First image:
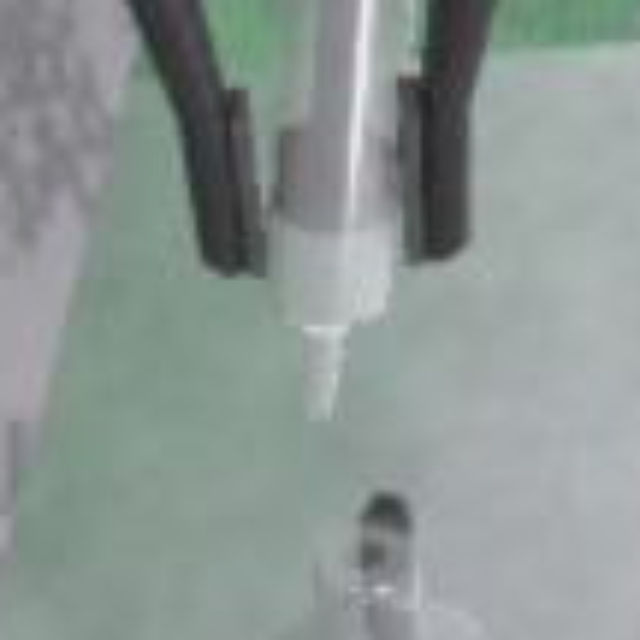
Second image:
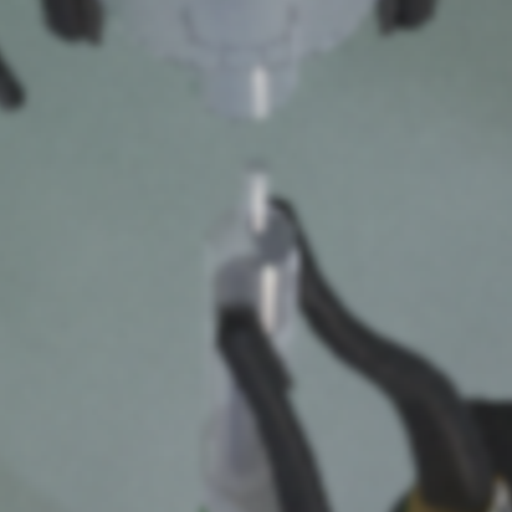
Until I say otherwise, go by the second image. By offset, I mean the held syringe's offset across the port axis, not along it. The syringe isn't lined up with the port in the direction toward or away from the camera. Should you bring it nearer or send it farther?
Nearer
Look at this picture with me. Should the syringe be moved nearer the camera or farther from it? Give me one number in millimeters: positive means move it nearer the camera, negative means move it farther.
+3 mm
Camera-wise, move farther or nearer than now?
Nearer
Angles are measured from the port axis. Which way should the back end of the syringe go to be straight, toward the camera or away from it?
Away from the camera, by 7.1°.
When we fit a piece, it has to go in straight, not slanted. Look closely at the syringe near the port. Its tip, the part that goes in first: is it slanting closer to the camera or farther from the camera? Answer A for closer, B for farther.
B
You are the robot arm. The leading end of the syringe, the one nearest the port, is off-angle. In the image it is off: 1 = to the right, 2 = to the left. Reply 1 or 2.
1
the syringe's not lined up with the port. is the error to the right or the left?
to the right
